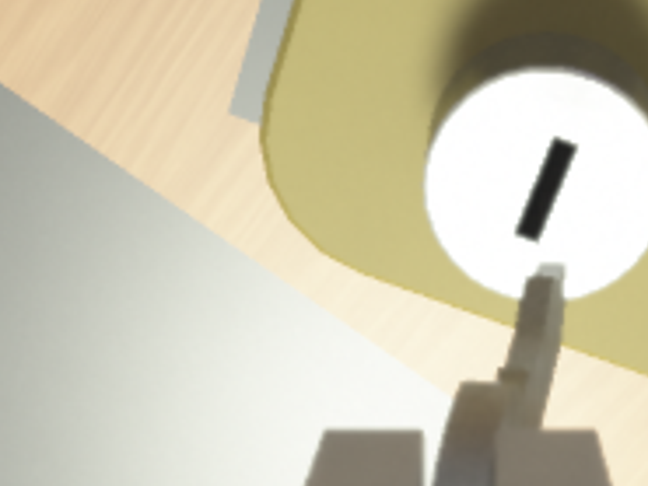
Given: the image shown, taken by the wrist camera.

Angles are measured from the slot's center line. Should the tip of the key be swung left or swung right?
It should be swung left.
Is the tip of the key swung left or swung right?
It's swung right.
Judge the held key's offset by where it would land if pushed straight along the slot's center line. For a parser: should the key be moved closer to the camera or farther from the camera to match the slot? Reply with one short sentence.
It should be moved closer to the camera.
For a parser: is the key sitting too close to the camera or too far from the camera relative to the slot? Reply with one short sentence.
It is too far from the camera.
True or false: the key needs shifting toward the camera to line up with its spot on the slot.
True
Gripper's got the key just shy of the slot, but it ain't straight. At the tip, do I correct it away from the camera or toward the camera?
Away
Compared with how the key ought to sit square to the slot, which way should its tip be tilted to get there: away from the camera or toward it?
Away from the camera
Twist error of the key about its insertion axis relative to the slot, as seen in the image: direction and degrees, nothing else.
counterclockwise 21°
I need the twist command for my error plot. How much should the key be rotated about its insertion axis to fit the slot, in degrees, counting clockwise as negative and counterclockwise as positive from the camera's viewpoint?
-21°
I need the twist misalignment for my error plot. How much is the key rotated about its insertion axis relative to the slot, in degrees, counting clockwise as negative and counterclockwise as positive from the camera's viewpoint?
21°
